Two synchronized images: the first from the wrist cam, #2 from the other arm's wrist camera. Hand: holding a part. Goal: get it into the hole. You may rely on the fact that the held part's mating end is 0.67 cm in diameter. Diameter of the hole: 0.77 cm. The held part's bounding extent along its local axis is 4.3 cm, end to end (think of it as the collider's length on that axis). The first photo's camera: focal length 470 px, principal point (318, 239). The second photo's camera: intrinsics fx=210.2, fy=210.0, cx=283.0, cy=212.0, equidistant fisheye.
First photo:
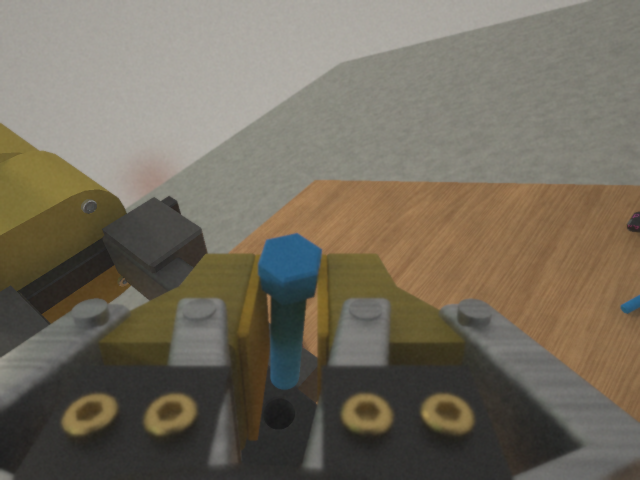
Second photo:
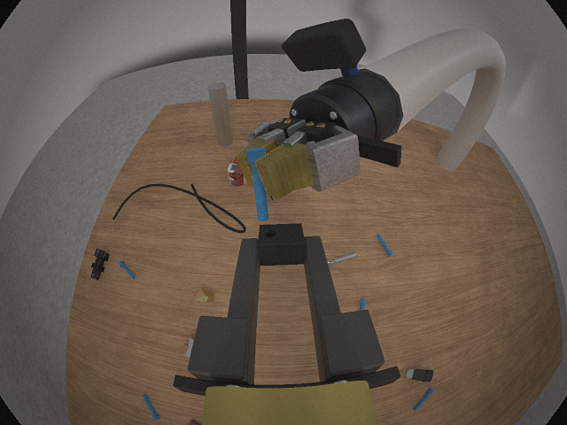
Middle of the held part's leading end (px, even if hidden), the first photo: (284, 377)
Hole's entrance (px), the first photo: (279, 413)
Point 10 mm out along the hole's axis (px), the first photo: (277, 394)
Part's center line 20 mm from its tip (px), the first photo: (287, 330)
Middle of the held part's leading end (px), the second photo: (263, 219)
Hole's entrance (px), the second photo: (270, 233)
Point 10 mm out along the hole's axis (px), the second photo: (269, 219)
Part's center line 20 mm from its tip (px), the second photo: (259, 188)
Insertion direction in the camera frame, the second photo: [0.02, 0.88, 0.48]
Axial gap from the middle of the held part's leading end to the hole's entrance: 11.2 mm
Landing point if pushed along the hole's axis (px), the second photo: (264, 234)
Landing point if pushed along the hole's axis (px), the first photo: (286, 398)
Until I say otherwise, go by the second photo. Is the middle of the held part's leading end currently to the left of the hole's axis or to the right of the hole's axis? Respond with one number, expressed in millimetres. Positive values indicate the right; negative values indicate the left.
-3.9
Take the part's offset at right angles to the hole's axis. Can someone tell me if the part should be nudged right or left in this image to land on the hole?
It should be nudged right.
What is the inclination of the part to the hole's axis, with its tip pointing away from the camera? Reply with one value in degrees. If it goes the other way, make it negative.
-2
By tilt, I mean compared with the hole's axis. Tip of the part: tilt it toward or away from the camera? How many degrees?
Away, 2°
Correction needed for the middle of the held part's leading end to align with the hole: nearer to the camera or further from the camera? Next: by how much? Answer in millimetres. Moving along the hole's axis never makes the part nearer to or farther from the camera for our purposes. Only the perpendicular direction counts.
0.9 mm further
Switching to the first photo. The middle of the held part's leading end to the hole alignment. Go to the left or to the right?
Left
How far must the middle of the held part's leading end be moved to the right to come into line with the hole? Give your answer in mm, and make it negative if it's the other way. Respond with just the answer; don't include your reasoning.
-2.0
